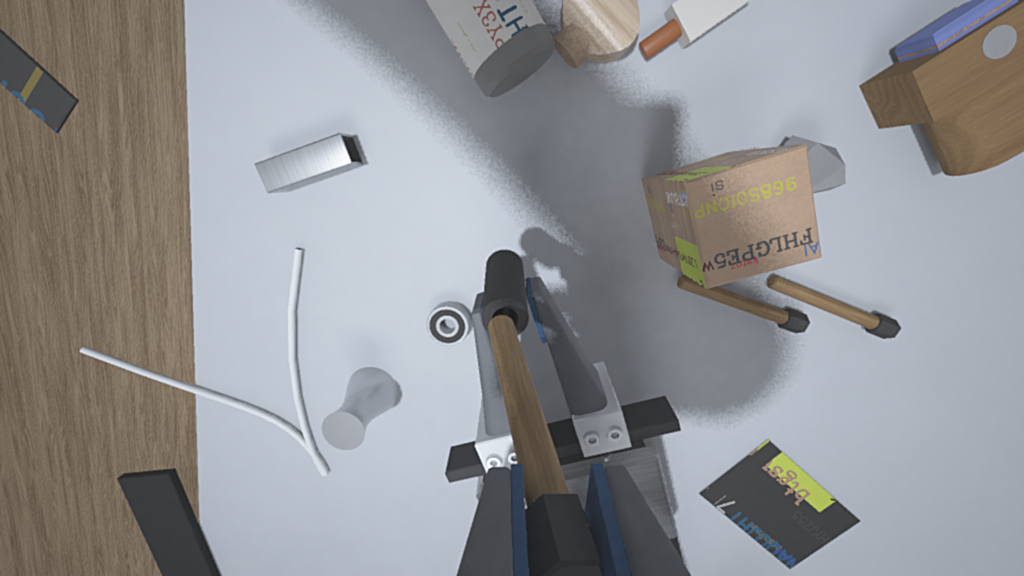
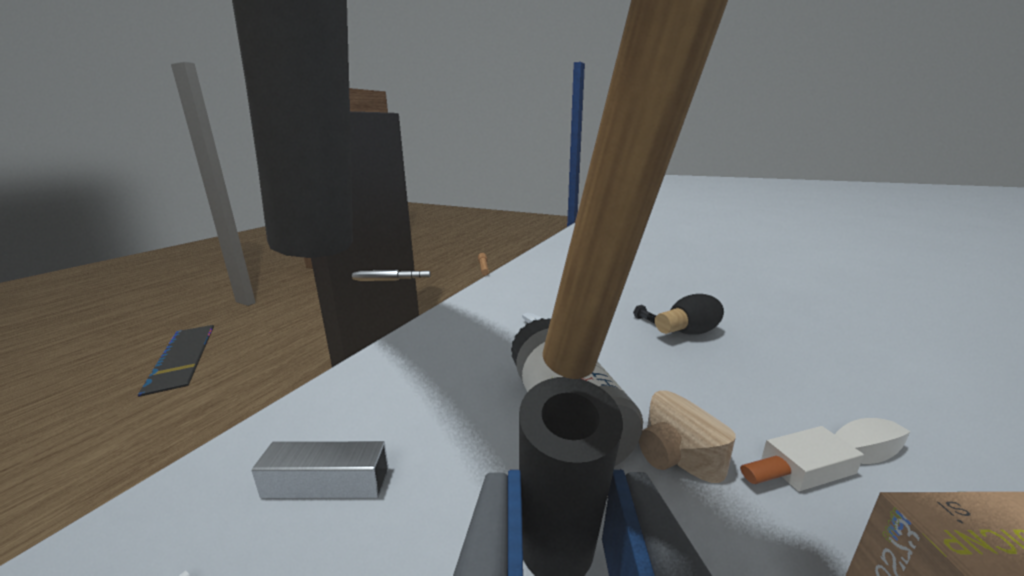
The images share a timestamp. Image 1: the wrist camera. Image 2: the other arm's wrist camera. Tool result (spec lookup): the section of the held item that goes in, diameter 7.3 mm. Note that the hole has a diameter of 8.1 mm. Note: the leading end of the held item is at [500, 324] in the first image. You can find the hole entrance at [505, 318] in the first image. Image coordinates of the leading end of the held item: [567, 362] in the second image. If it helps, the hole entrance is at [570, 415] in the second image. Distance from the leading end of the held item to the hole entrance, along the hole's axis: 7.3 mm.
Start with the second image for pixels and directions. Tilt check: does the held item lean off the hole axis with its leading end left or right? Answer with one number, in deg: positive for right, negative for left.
-8
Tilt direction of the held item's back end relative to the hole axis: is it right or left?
right
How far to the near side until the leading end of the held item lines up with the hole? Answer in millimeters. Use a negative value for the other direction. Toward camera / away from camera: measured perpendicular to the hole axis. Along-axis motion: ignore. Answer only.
+3
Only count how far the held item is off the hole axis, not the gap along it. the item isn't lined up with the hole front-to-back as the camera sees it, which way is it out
back, away from the camera
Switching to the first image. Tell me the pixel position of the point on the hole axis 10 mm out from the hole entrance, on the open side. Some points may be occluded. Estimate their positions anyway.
[505, 338]
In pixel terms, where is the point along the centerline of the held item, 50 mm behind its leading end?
[541, 474]
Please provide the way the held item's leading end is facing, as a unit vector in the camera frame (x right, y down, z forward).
[-0.15, -0.42, 0.89]
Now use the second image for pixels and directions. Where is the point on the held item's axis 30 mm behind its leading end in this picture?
[635, 140]
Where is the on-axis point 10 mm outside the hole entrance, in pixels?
[575, 363]
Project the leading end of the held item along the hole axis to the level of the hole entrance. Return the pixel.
[564, 398]
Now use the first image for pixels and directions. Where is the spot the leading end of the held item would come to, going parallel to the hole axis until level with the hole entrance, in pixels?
[500, 311]
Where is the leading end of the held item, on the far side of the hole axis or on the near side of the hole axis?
near side
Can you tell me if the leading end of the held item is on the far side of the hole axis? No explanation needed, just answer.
no
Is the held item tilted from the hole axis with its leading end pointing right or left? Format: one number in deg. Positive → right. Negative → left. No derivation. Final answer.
-8
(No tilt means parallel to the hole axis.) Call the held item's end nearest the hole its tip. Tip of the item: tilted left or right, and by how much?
Left by 8°
